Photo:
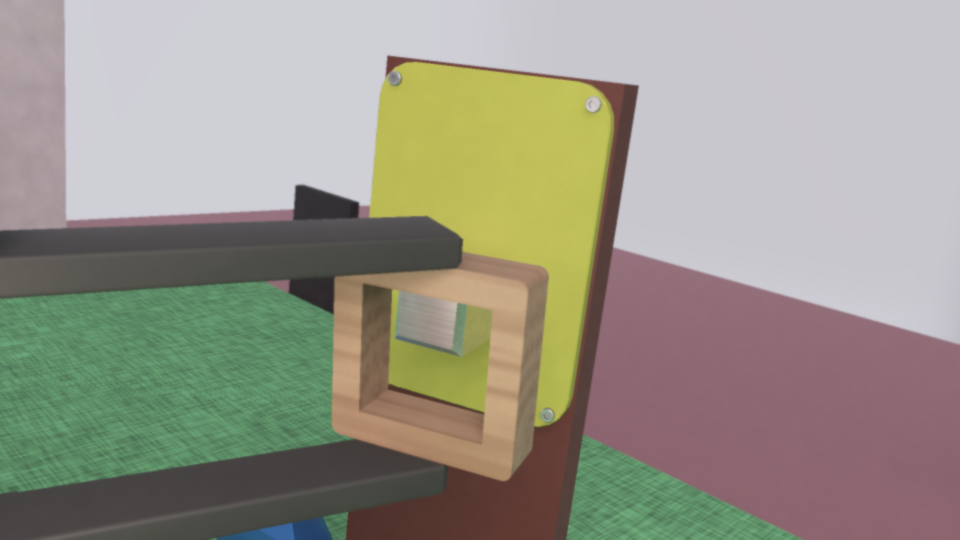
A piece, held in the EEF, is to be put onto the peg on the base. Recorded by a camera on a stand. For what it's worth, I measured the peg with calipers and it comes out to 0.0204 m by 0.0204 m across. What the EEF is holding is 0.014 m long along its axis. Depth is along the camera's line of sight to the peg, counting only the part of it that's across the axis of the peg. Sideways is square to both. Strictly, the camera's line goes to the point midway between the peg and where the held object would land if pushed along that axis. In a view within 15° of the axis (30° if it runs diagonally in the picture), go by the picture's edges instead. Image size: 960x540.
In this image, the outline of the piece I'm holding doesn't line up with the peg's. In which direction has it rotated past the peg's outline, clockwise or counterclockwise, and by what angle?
Counterclockwise, 2°.
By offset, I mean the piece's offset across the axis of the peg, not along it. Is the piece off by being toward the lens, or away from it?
Toward the lens, 10 mm.
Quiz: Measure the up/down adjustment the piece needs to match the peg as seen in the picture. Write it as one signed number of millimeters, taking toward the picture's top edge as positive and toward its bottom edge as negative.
+9 mm
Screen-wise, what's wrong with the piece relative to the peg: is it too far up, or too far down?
It's too far down on the screen.
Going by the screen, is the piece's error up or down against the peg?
The error is down on the screen.
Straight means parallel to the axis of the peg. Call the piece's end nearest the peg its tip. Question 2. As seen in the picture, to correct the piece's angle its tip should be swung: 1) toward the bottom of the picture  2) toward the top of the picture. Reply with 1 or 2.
1
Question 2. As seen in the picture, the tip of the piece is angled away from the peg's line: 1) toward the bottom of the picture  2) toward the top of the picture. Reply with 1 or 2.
2
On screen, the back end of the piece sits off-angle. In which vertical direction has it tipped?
Down
